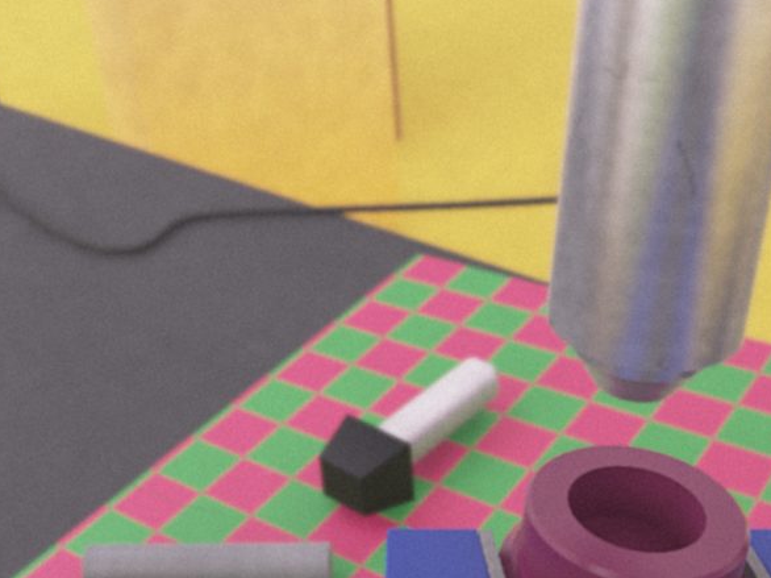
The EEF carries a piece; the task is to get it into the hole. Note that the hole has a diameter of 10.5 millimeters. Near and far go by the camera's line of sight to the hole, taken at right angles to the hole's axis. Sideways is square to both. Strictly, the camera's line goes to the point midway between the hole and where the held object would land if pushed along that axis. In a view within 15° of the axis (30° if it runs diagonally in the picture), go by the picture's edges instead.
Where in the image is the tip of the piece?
[634, 380]

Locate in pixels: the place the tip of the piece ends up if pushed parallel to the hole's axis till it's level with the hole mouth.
[617, 473]

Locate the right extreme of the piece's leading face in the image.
[675, 387]

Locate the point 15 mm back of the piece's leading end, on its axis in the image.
[661, 202]

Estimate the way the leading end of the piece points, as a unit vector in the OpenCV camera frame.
[0.02, 0.87, 0.48]

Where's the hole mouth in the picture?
[636, 507]

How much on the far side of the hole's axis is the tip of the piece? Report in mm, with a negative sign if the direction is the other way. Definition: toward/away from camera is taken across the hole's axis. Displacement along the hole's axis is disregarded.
4

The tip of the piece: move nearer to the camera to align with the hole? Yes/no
Yes

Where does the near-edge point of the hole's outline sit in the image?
[628, 549]

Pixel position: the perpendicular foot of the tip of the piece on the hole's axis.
[654, 411]
